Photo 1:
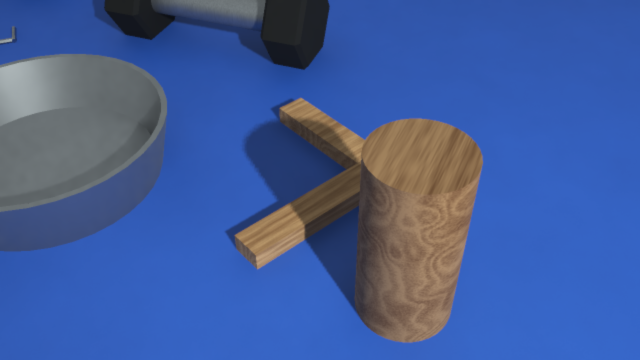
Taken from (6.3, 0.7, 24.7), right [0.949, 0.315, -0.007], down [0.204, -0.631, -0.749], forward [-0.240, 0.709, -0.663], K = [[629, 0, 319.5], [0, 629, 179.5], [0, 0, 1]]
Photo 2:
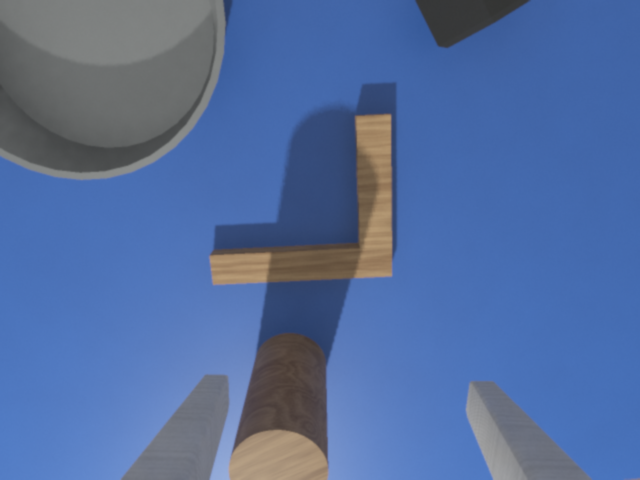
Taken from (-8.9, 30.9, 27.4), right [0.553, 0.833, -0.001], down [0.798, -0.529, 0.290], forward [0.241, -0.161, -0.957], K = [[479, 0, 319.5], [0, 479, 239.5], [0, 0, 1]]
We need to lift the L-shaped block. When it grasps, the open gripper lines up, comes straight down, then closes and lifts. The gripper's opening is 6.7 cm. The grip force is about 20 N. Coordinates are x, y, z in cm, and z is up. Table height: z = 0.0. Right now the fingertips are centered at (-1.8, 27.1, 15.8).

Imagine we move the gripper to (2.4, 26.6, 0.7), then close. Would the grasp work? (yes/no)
no

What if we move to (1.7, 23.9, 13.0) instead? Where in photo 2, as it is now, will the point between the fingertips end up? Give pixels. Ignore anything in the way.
(323, 456)

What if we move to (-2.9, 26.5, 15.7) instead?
(310, 372)

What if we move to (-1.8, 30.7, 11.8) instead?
(428, 274)

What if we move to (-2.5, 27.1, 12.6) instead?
(332, 322)

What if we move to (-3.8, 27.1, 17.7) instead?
(307, 378)

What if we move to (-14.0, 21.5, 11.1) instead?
(1, 124)

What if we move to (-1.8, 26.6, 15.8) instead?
(336, 402)
